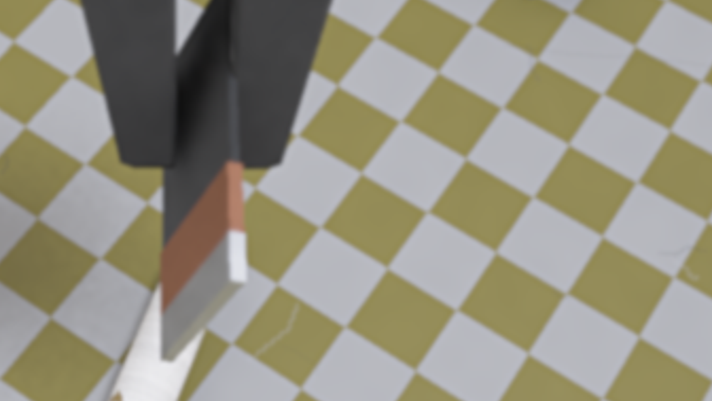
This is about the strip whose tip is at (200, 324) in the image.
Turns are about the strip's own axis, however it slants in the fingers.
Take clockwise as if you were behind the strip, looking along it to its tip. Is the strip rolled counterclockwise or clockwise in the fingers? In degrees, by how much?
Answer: counterclockwise, 18°
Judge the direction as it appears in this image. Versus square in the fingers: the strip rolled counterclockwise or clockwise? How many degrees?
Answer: clockwise, 18°
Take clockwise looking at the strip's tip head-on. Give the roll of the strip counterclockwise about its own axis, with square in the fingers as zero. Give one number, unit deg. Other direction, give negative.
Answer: -18
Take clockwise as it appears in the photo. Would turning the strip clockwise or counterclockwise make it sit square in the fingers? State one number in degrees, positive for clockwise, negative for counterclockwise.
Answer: -18
